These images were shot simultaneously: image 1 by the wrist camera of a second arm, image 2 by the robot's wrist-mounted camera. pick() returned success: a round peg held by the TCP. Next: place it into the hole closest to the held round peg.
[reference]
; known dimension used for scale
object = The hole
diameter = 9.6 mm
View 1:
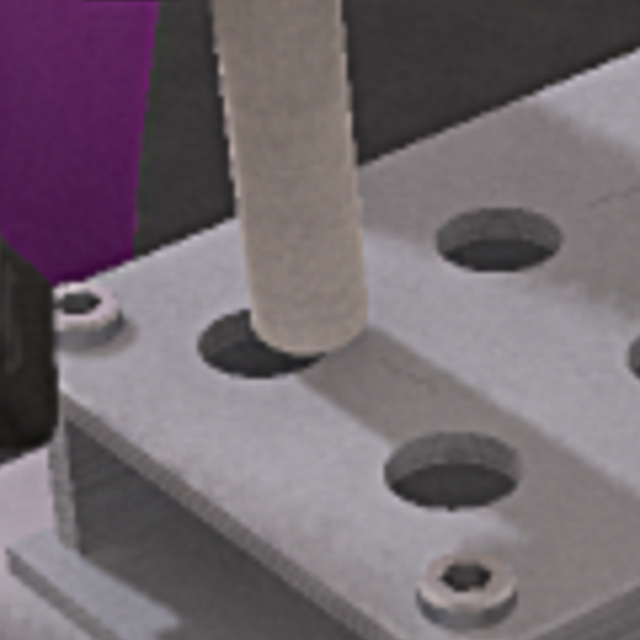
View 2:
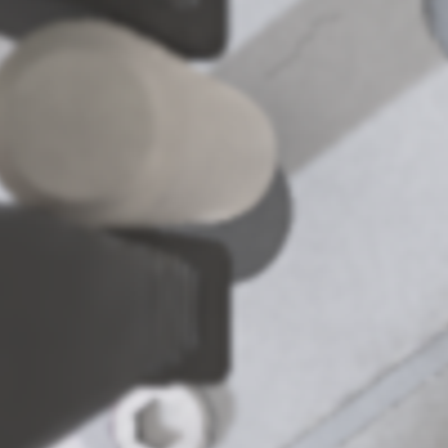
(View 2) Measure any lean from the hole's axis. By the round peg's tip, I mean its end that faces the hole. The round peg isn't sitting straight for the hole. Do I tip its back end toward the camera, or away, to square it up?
Away

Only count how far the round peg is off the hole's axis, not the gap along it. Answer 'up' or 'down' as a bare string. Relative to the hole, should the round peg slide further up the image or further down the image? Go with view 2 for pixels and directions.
down

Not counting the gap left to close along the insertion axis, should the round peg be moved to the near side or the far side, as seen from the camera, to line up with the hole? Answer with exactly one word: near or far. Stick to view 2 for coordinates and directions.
near
